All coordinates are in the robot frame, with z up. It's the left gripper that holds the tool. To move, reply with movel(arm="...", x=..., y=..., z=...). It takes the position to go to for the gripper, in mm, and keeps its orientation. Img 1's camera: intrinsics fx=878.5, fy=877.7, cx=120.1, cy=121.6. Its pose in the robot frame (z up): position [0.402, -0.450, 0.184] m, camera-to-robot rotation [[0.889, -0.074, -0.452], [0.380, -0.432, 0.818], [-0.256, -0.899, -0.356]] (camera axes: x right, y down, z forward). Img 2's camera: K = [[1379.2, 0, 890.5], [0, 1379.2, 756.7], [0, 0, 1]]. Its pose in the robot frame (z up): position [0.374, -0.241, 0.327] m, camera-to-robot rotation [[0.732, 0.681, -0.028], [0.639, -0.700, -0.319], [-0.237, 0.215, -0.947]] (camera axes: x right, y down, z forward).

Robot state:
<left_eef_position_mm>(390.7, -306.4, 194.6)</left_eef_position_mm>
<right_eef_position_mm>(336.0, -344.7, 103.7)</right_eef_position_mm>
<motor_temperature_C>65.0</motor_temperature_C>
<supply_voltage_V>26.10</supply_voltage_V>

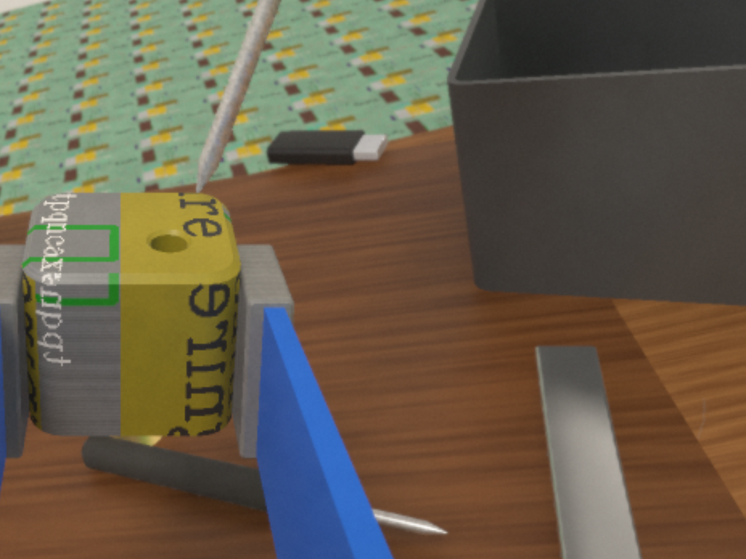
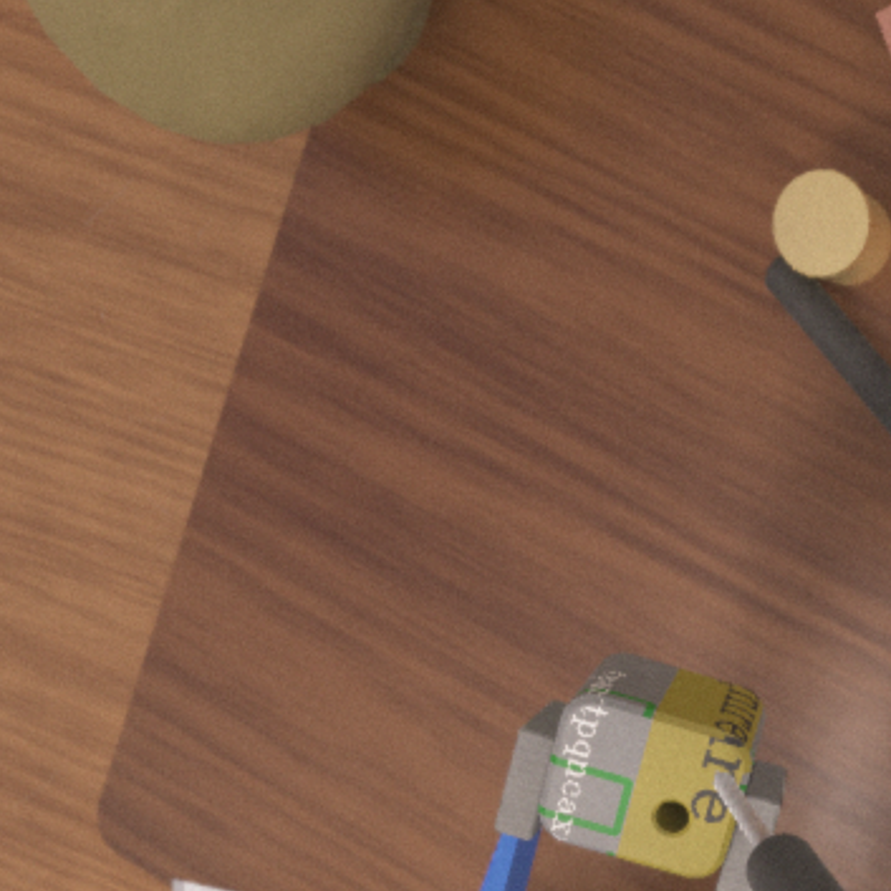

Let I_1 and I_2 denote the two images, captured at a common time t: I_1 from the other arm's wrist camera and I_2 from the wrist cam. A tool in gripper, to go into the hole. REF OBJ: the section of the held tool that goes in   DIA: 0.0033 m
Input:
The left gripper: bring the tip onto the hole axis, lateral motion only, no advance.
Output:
movel(arm="left", x=390.4, y=-318.5, z=195.7)
